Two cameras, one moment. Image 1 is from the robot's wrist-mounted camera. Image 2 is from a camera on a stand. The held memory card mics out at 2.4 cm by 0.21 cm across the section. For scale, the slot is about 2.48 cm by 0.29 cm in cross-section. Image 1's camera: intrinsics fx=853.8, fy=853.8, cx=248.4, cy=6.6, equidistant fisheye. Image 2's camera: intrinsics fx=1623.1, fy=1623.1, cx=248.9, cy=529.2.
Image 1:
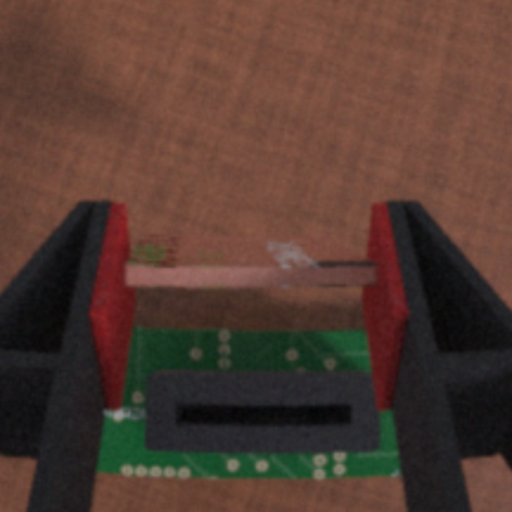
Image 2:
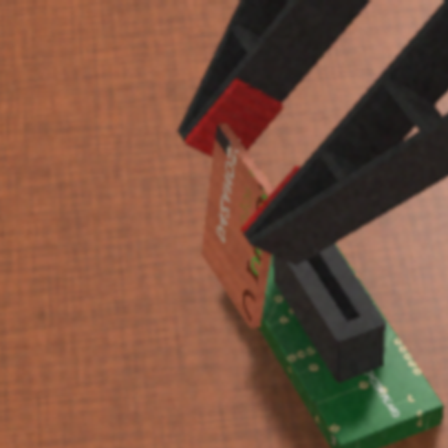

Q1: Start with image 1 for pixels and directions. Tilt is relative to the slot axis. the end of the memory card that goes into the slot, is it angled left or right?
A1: left

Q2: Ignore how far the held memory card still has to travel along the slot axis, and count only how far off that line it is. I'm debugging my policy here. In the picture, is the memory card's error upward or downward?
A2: Upward

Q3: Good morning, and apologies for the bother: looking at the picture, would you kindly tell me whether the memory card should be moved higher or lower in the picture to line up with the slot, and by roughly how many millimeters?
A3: Lower, by 24.0 mm

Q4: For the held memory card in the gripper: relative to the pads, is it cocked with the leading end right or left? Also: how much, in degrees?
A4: 4° left

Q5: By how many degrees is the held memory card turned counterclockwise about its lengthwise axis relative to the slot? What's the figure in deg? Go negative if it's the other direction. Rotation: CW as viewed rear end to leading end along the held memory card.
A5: 1

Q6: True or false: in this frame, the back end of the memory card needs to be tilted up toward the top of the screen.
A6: True

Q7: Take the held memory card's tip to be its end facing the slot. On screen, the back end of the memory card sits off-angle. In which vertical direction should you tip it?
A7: Up
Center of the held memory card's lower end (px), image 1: (236, 243)
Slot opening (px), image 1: (263, 415)
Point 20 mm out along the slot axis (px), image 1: (265, 431)
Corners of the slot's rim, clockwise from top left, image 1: (175, 403), (350, 404), (350, 424), (175, 423)
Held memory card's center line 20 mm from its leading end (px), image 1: (245, 261)
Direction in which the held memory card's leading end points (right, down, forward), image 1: [-0.06, 0.17, 0.98]
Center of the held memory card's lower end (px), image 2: (229, 290)
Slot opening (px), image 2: (327, 278)
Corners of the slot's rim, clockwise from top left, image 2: (296, 242), (308, 238), (360, 316), (347, 321)
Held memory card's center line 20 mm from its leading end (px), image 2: (240, 210)
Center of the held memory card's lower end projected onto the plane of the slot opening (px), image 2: (232, 329)
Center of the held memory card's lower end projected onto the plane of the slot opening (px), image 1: (237, 251)

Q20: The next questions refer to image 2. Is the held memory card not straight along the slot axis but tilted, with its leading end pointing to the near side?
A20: Yes

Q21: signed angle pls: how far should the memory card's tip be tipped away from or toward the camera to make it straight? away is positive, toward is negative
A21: +8°

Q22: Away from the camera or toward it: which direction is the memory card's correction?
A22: Away from the camera.
